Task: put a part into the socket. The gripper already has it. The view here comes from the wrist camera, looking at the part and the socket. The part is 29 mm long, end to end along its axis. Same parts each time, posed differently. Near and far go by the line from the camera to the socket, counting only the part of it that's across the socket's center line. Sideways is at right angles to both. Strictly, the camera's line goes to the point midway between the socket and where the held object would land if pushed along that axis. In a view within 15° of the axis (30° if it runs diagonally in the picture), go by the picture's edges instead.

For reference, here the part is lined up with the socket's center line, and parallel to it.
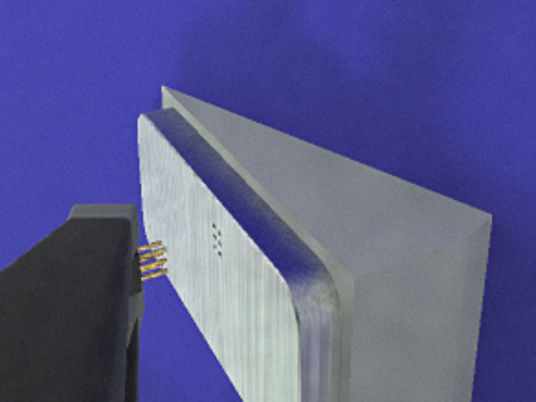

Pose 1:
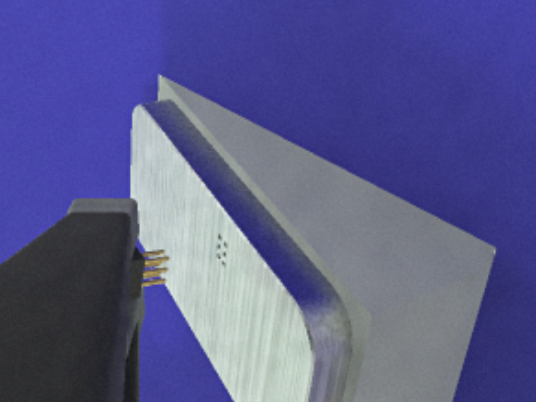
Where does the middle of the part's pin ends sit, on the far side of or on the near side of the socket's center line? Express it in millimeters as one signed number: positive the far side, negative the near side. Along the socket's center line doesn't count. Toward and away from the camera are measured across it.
1.7

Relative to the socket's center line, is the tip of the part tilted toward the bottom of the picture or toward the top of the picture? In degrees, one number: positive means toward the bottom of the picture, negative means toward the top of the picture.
7

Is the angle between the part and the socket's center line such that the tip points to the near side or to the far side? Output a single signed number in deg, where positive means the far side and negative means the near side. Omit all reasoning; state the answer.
6

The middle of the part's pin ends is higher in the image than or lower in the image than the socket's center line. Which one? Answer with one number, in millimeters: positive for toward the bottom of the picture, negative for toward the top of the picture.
-0.5

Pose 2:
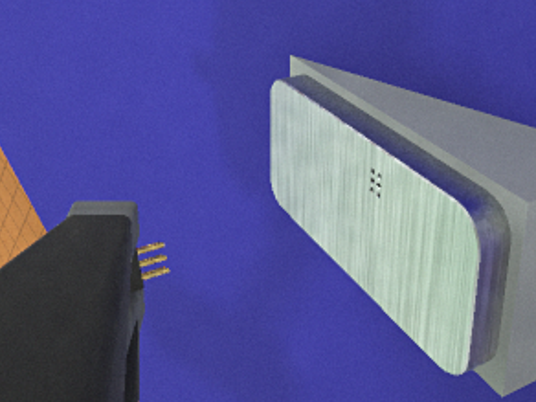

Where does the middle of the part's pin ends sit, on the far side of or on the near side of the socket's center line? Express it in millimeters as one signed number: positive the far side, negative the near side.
-1.5

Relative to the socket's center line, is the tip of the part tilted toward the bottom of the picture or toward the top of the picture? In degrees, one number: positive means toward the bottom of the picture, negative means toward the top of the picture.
0

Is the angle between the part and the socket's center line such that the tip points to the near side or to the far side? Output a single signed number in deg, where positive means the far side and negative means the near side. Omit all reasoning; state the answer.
0

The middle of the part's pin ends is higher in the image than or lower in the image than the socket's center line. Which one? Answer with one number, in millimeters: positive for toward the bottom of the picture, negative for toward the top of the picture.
2.1

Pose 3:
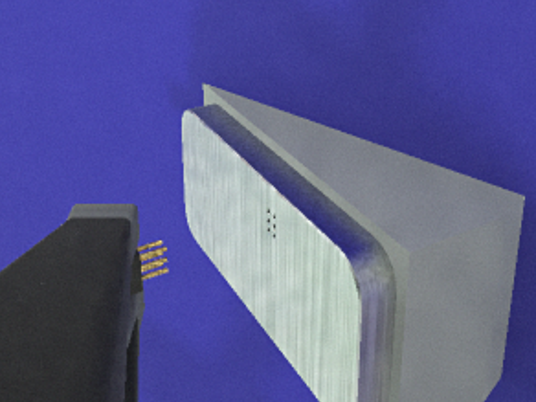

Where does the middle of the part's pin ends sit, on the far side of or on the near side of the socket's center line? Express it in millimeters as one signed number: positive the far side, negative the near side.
-7.1

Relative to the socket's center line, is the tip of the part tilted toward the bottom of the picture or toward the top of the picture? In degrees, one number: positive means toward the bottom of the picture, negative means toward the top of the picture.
0

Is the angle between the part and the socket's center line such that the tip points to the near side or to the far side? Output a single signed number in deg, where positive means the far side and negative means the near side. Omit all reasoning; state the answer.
0

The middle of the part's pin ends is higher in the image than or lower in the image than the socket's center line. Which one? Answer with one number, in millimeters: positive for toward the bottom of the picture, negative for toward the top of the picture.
-0.4

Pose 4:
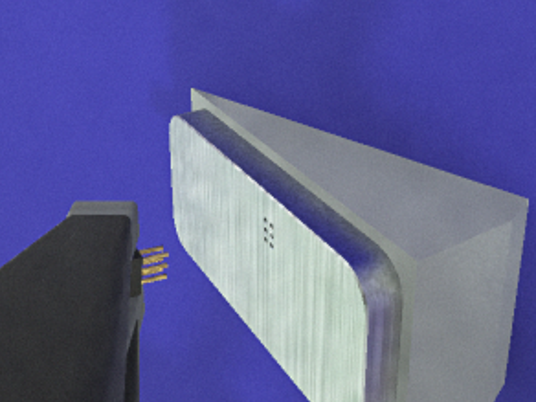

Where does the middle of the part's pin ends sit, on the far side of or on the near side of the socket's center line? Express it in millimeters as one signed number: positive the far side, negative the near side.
-1.1

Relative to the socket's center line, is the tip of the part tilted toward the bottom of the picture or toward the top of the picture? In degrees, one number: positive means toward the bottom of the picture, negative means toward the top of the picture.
6

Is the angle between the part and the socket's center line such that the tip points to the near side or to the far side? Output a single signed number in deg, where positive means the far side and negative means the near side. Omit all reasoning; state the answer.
3

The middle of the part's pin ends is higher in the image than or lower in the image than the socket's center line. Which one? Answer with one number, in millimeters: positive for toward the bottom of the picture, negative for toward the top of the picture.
-1.6

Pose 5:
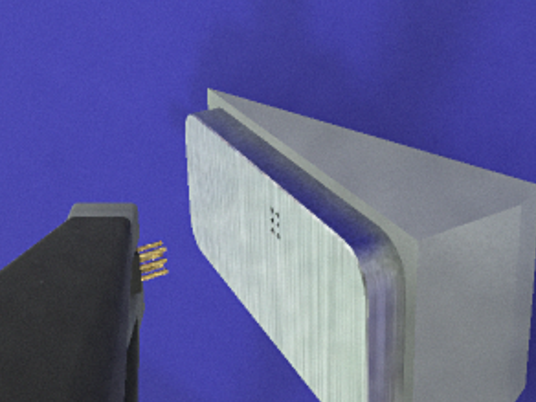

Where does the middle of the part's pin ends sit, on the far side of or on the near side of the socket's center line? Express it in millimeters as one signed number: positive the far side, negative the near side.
0.0

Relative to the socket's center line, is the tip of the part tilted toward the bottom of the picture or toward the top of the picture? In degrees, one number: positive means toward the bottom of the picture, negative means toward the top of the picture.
0

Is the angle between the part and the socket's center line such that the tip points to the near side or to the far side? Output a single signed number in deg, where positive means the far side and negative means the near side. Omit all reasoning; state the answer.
0

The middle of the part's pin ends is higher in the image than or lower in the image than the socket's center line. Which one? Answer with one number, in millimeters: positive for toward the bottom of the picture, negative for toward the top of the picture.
0.1
